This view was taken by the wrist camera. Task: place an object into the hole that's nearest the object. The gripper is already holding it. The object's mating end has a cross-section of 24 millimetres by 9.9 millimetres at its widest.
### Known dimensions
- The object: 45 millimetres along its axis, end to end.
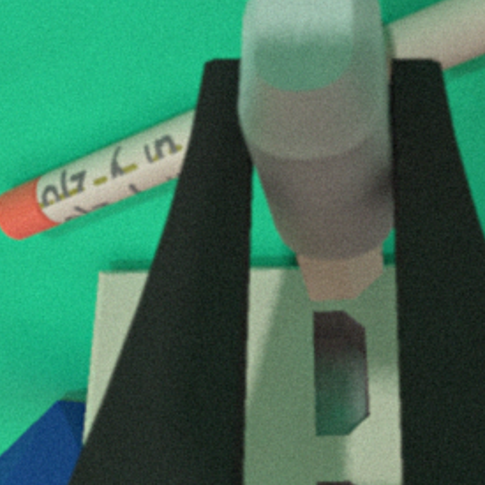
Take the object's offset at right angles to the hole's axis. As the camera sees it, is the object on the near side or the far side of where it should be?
the near side
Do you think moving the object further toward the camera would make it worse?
Yes
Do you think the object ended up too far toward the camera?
Yes
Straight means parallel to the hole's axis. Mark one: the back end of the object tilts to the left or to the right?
left
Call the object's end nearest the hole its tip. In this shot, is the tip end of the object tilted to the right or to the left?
It's tilted to the right.
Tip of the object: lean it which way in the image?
Left
